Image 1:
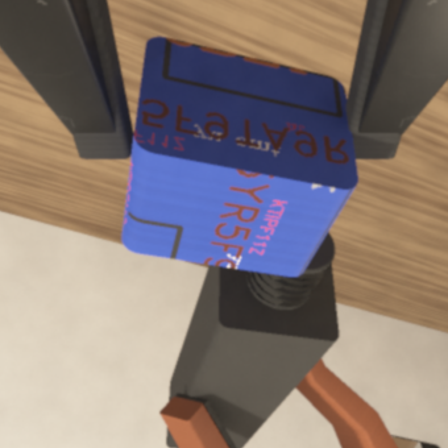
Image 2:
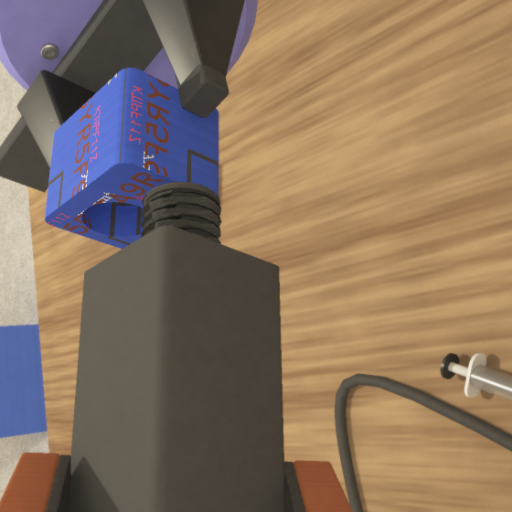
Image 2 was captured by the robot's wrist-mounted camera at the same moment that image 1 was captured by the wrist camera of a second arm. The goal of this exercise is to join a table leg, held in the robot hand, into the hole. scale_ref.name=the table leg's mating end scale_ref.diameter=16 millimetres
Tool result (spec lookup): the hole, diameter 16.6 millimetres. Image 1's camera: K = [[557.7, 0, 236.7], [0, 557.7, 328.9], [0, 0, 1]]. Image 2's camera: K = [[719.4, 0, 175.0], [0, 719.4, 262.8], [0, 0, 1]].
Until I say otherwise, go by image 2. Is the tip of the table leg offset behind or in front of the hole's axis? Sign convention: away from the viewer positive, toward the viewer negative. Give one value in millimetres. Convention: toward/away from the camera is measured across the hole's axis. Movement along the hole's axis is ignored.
-19.5

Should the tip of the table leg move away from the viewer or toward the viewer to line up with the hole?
Away

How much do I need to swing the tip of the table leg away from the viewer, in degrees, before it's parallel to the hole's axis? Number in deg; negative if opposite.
0
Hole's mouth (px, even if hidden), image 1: (193, 204)
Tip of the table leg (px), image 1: (301, 240)
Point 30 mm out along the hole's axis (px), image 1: (170, 290)
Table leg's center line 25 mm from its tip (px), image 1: (266, 303)
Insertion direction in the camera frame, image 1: [0.25, -0.48, -0.84]
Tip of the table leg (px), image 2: (181, 200)
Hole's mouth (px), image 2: (118, 220)
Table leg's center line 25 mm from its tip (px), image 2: (179, 317)
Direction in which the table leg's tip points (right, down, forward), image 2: [0.03, -0.91, 0.42]
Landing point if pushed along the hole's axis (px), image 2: (182, 178)
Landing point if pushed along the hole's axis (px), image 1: (310, 224)

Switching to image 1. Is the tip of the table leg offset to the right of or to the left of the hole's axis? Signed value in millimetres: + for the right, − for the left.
22.5

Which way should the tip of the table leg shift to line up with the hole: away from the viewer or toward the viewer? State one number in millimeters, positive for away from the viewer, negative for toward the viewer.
-7.3
